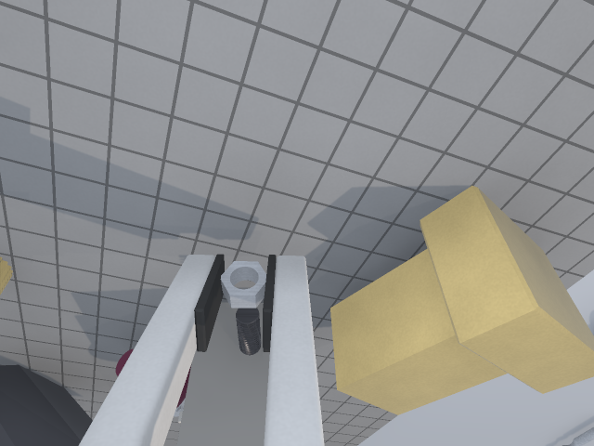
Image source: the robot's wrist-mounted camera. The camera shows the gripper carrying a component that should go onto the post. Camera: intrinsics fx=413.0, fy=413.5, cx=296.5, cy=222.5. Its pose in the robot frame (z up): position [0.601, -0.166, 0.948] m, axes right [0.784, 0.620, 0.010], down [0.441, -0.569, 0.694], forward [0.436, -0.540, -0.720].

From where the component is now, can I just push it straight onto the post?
Yes. It's lined up and straight, so push it straight on.
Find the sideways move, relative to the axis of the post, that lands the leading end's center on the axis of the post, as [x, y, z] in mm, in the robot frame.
[0.0, 0.0, 0.3]
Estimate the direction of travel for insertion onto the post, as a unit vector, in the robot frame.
[0.60, -0.80, 0.00]
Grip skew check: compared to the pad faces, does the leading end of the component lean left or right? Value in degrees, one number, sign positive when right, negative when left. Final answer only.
-1
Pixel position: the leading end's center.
(245, 291)
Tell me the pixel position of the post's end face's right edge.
(258, 312)
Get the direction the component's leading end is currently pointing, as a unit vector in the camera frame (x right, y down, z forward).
[-0.04, 0.71, 0.70]
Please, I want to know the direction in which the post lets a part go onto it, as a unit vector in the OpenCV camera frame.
[-0.03, 0.72, 0.69]
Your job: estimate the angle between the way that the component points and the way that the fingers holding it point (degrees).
65°
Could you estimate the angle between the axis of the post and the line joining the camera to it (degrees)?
34°
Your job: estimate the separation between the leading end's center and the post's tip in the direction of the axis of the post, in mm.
12 mm
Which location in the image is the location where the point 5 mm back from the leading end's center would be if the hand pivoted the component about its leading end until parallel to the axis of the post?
(244, 281)
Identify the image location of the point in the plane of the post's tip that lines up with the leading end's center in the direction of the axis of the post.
(247, 312)
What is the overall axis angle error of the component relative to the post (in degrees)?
1°
